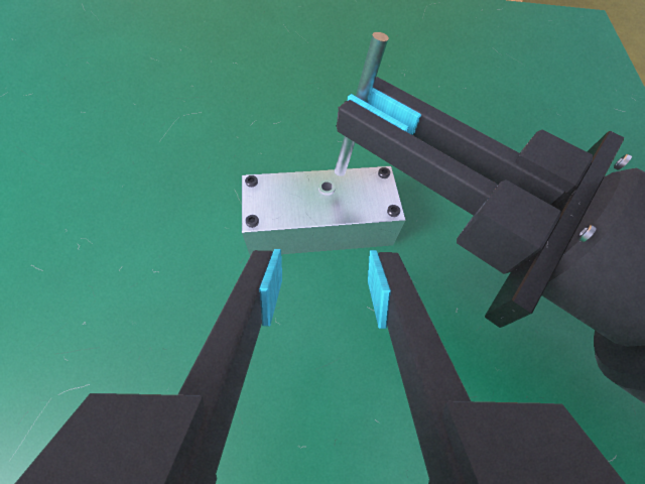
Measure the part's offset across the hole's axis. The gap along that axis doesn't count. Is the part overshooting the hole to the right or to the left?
right

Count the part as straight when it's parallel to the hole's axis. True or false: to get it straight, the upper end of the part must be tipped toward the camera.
True

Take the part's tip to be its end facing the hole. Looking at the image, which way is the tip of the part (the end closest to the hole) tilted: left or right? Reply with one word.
left

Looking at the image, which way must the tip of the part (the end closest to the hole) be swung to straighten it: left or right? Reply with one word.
right
